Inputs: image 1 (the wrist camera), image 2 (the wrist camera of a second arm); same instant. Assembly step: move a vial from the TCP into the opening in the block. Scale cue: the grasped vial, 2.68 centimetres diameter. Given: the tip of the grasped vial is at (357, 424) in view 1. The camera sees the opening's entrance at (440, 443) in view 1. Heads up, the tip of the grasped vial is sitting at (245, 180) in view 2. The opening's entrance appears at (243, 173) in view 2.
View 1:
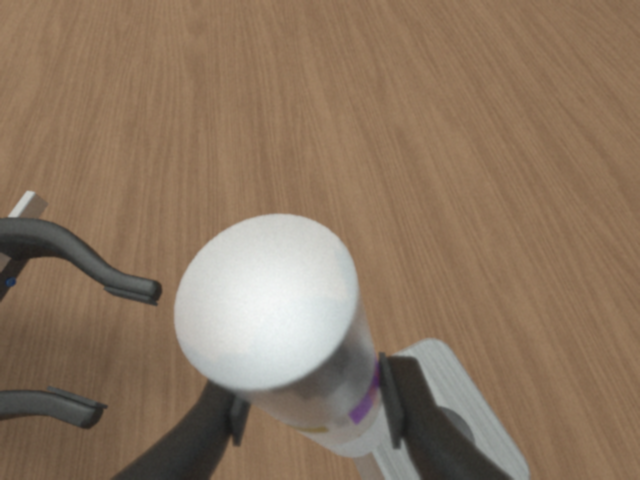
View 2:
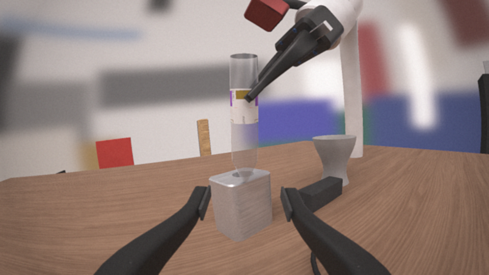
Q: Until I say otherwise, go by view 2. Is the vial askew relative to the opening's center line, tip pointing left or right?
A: Left

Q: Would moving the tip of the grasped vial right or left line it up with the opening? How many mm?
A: Left, 1.7 mm

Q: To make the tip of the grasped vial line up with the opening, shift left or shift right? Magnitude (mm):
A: Left, 1.7 mm

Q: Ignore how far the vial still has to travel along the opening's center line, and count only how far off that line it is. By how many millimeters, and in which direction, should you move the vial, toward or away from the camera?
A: 33.1 mm away from the camera

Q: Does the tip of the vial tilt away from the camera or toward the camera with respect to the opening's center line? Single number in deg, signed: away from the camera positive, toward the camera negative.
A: 10

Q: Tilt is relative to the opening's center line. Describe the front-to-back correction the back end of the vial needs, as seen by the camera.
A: Leaning away from the camera
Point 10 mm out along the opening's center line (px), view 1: (447, 439)
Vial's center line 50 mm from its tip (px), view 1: (340, 399)
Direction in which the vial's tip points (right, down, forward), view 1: [0.18, 0.52, 0.83]
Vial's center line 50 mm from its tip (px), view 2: (244, 135)
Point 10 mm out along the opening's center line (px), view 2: (242, 166)
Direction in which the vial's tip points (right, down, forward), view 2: [0.01, 0.97, 0.26]
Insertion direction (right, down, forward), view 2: [0.08, 0.99, 0.08]
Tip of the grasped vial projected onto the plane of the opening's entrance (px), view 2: (245, 181)
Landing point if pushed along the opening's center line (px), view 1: (357, 425)

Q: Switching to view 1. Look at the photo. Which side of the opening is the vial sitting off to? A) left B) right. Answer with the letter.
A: A

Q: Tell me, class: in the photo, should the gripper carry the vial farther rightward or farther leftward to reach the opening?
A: It should carry it farther rightward.
